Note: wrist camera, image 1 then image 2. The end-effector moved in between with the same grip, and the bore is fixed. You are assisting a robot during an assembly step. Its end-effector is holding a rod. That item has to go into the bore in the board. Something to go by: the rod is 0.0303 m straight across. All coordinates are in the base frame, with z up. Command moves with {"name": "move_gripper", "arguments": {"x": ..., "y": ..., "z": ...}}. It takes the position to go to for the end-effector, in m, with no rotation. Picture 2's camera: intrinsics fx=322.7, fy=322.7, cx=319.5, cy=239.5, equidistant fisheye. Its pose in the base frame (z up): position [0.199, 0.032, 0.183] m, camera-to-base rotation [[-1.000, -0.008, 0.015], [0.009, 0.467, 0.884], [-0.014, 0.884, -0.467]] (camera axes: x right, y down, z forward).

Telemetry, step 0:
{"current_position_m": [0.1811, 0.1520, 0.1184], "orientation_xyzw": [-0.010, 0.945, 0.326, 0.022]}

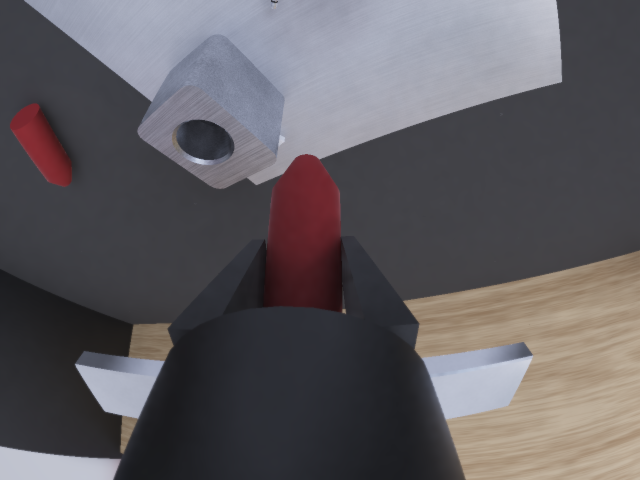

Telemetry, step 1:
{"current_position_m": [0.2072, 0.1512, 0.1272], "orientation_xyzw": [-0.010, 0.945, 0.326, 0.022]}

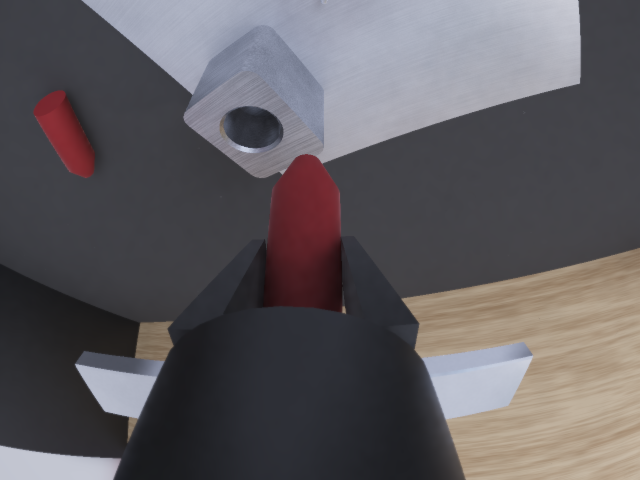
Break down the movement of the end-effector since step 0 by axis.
[0.0261, -0.0008, 0.0088]
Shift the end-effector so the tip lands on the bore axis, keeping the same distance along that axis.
{"name": "move_gripper", "arguments": {"x": 0.2390, "y": 0.1552, "z": 0.1272}}
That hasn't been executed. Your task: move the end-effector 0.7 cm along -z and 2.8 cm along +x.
{"name": "move_gripper", "arguments": {"x": 0.2352, "y": 0.1512, "z": 0.1202}}
